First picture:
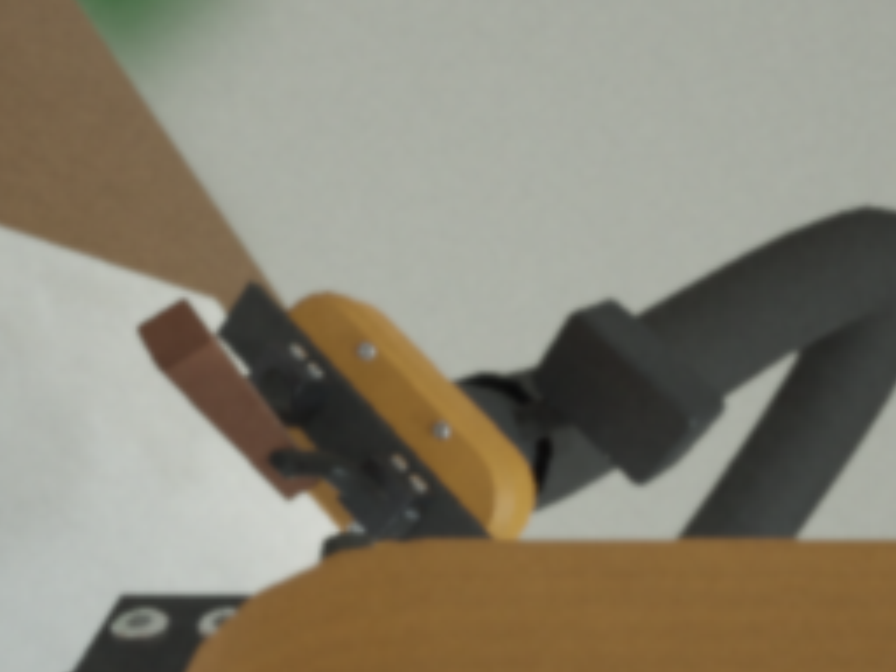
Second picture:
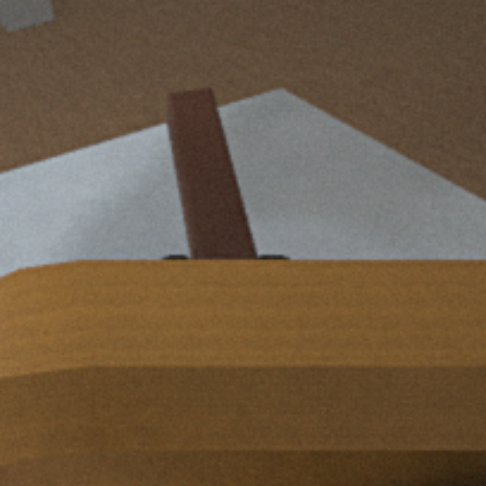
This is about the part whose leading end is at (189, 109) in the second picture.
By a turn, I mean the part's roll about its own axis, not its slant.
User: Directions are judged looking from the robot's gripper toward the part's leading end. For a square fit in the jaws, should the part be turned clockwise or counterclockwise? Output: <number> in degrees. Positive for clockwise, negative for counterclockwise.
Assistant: 9
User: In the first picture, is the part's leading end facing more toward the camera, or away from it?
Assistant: Toward
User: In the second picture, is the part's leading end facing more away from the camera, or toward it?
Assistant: Away
